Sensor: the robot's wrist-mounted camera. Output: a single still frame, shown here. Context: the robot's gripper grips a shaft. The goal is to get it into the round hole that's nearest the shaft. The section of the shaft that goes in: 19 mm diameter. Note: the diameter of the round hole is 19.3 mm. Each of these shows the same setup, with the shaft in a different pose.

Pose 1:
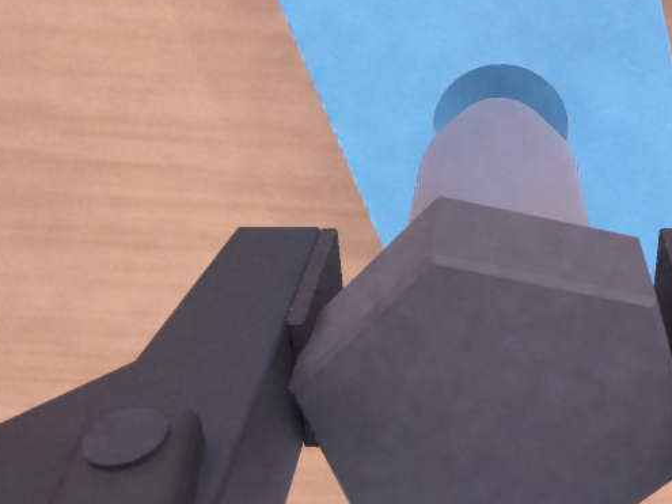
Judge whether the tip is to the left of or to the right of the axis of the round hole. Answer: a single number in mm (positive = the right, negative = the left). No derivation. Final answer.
0
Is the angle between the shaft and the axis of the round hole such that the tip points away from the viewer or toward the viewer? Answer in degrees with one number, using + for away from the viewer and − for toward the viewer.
0
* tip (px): (498, 145)

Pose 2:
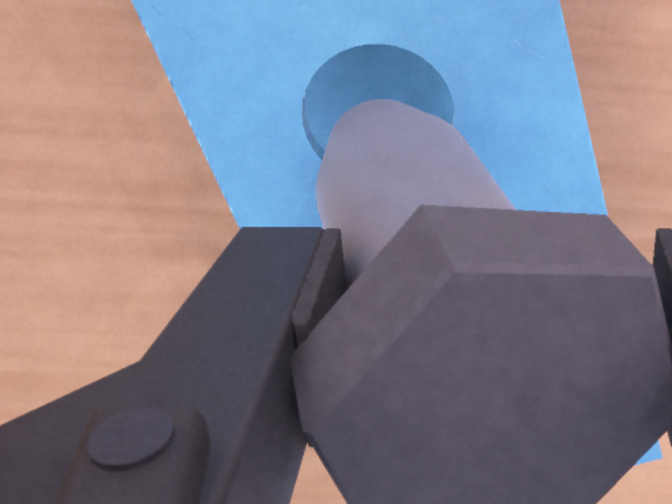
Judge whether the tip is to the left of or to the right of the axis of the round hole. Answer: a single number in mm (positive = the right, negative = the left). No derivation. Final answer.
0
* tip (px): (379, 147)
